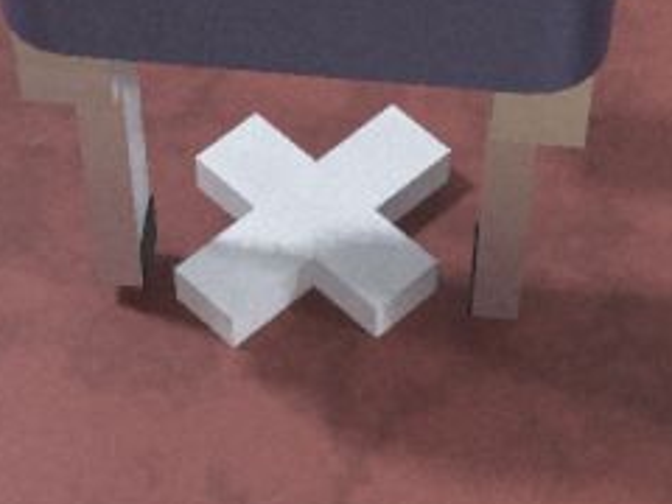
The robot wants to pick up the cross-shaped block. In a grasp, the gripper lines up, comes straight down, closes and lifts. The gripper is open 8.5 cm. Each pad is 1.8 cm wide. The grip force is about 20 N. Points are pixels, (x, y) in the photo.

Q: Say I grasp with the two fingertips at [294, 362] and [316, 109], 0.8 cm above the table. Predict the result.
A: It's held firmly, and lifts cleanly.
